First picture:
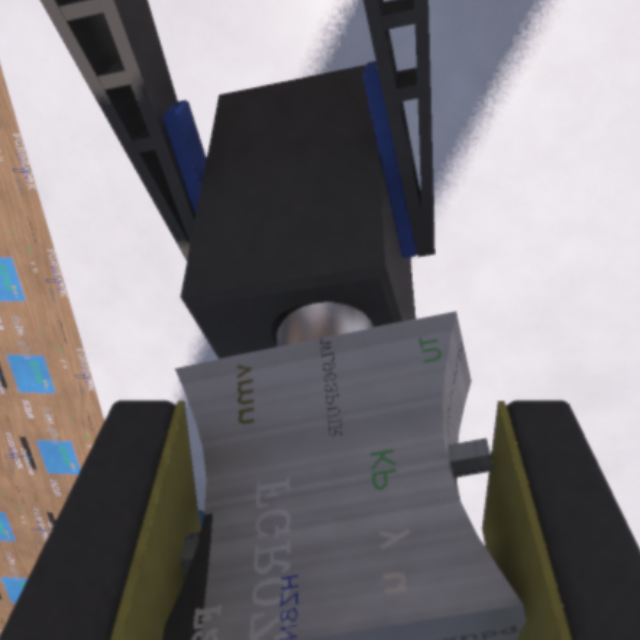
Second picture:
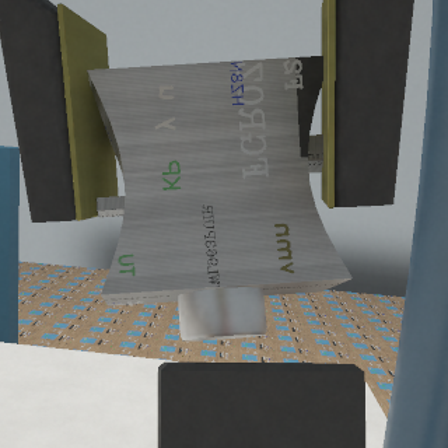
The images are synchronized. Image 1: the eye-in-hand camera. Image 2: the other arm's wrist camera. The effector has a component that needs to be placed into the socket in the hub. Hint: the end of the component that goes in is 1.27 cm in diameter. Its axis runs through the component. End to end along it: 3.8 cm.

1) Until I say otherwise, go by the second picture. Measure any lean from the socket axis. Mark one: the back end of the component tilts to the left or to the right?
left

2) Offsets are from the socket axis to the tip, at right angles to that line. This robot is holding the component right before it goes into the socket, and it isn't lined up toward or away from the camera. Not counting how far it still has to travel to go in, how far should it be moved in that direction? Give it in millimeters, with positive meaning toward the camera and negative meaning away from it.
-5.3 mm

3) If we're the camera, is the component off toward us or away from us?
toward us

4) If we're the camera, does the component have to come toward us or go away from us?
away from us

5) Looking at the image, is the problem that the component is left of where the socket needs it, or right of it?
It's left of it.
